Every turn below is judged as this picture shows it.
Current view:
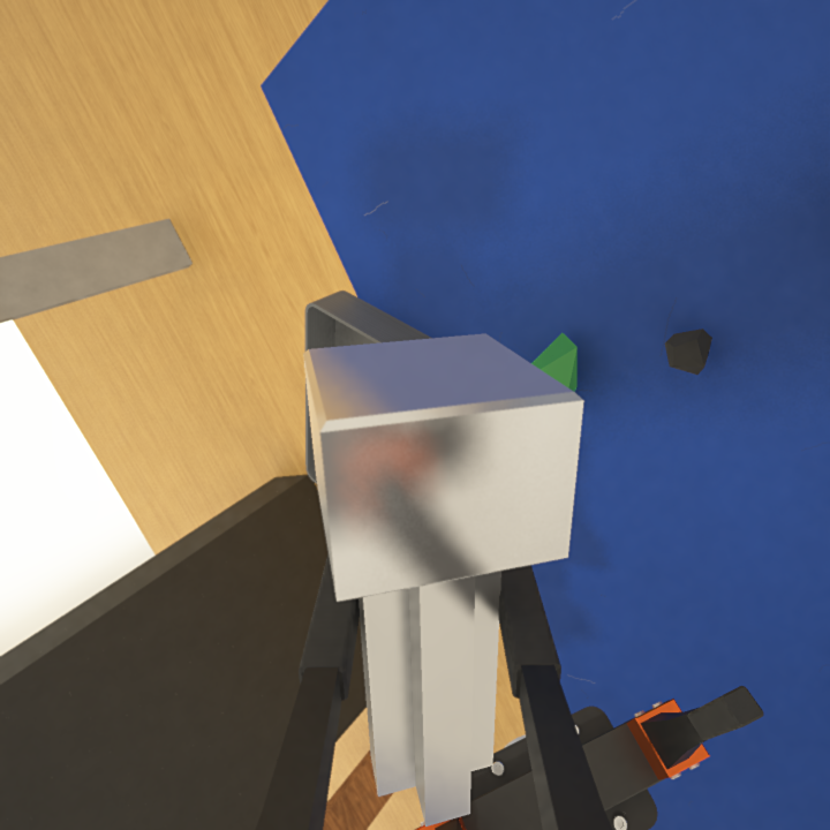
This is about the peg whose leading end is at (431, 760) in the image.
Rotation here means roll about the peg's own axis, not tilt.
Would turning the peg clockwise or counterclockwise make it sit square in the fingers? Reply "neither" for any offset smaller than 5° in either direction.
Clockwise
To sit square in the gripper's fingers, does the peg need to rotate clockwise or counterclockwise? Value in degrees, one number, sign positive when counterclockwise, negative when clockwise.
-14.6
